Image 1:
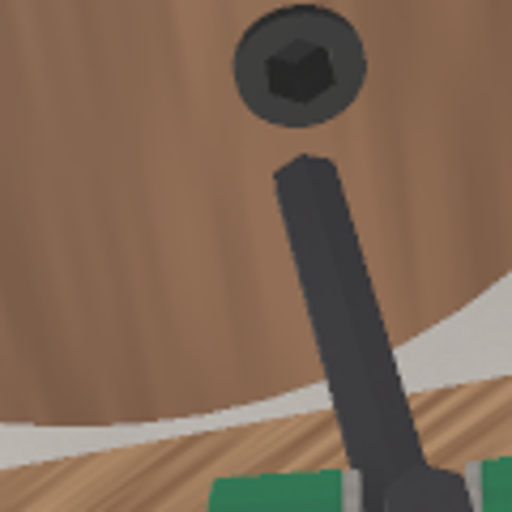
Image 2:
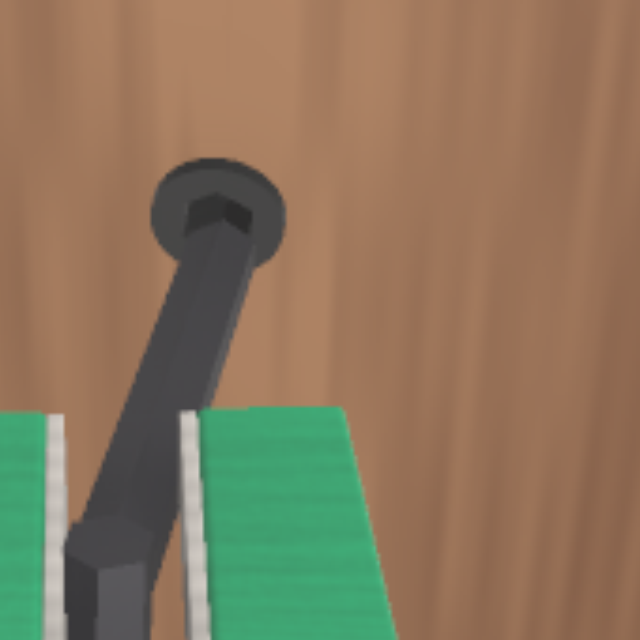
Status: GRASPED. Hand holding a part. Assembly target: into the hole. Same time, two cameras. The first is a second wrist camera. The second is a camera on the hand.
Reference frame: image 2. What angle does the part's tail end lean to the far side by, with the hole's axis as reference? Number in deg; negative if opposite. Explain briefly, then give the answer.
If it were straight, the part would be seen about 40° from end-on
It's seen about 29° from end-on
Its tail end leans 40 - 29 = 11° to the near side, so its leading end points to the far side
Answer: -11

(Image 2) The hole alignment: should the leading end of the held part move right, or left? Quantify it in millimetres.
0.9 mm left

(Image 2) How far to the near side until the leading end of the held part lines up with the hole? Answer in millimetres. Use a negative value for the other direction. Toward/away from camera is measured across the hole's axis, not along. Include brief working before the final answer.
Image 2: leading end at (222, 250), hole at (216, 223)
Image 1: leading end at (304, 175), hole at (301, 71)
Let g be the gap along the axis, d the offset away from image 2's camera, and s the offset to the right in image 2
s ≈ 0.9 mm
In image 2 it looks 2.0 mm out along the axis: 0.63 g + 0.78 d = 2.0
In image 1 it looks 8.4 mm out along the axis: 0.52 g - 0.83 d - 0.21 s = 8.4
Solving: g = 9.0 mm, d = -4.7 mm
Answer: -4.7

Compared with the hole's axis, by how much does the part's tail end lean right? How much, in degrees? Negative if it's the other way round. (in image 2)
-4
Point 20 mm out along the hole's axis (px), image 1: (335, 202)
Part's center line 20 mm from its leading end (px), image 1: (357, 358)
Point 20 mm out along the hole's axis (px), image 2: (185, 386)
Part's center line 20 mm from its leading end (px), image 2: (178, 378)
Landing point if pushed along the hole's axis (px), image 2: (235, 181)
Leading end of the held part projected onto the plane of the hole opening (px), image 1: (290, 118)
